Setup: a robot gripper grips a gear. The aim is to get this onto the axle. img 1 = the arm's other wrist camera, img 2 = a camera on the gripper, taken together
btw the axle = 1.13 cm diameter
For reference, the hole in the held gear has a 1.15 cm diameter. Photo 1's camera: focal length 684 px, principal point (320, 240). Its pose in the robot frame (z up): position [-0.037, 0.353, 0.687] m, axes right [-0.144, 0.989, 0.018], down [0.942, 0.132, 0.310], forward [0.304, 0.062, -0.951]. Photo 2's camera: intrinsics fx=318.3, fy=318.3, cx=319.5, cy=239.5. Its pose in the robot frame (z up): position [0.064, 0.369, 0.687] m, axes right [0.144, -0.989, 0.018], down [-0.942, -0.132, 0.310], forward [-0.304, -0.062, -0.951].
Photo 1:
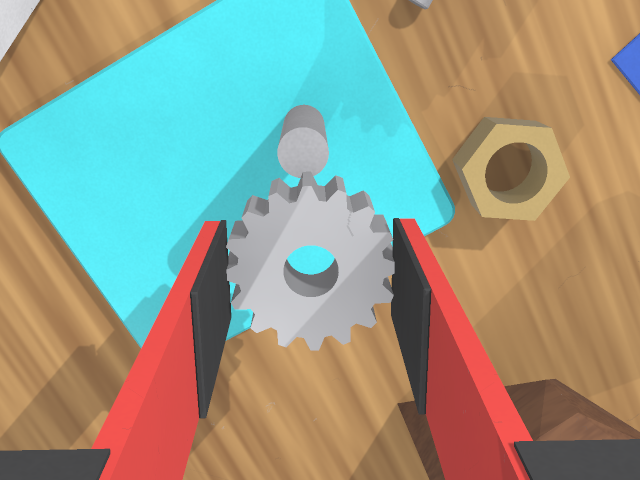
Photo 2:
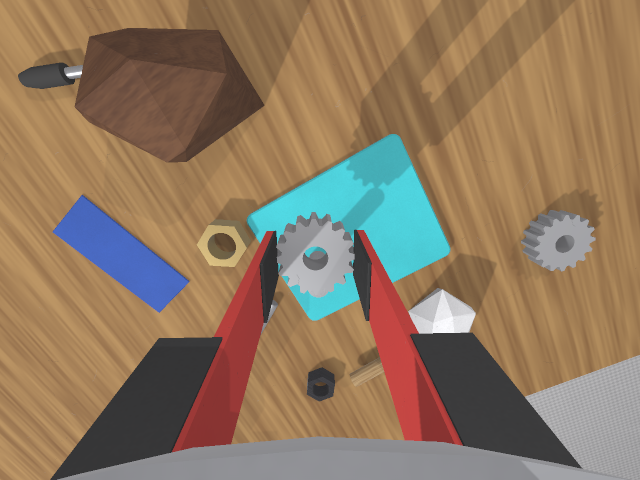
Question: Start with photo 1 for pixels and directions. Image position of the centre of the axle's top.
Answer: (303, 153)
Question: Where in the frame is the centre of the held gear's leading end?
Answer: (310, 250)
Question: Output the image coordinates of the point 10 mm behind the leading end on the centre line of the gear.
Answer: (310, 265)
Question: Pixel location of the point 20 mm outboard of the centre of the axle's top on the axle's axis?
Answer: (302, 172)
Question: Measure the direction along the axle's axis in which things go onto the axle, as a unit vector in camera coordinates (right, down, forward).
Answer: [-0.02, -0.31, 0.95]
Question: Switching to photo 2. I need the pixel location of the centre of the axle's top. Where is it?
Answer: (318, 287)
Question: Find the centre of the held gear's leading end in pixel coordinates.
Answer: (315, 248)
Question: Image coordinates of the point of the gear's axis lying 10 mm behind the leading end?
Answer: (315, 255)
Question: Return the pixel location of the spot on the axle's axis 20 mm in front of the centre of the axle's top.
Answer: (319, 307)
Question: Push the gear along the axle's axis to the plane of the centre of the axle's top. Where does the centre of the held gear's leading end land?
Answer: (315, 247)
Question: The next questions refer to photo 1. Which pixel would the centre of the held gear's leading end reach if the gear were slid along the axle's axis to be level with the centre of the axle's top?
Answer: (310, 248)
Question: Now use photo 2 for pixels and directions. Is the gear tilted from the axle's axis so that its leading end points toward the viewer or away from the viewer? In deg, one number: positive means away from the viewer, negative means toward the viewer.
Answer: 0.0
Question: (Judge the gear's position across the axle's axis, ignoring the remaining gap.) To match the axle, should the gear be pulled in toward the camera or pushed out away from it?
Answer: Pushed out
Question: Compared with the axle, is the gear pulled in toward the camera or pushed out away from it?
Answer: Pulled in
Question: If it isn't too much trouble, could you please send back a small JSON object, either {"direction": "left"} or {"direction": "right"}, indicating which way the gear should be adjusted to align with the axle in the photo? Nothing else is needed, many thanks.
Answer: {"direction": "right"}
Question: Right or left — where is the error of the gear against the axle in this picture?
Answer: Left
